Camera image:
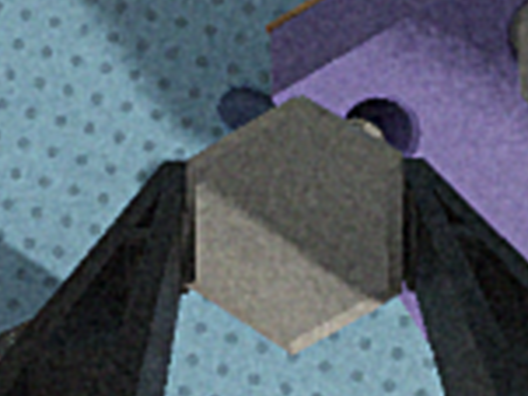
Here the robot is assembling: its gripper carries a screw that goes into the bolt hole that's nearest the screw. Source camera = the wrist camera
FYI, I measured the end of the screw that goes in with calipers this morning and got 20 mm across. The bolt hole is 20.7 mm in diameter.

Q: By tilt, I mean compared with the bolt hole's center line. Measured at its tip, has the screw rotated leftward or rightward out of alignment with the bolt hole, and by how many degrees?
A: Rightward, 5°
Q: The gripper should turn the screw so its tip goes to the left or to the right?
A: So the tip goes to the left.
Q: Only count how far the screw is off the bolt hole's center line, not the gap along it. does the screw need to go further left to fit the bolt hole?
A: no
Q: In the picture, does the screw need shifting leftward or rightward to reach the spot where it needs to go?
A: It needs shifting rightward.
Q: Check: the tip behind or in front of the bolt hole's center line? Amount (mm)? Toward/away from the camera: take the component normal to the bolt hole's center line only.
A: 9.5 mm in front
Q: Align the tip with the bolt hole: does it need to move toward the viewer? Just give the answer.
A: no
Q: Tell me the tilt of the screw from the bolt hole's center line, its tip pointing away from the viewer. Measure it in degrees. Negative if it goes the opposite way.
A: 18
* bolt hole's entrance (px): (377, 134)
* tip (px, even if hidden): (350, 158)
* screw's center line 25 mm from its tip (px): (340, 169)
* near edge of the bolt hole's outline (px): (367, 101)
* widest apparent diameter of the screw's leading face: 76 px
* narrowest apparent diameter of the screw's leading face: 73 px
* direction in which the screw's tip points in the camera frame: [0.16, 0.10, 0.98]
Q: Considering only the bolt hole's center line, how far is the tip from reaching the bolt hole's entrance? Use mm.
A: Can't tell exactly at this size: roughly 11 to 38 mm. A closer look would help.
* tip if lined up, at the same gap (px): (394, 183)
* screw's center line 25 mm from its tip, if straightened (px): (361, 201)
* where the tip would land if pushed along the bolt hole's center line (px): (339, 112)
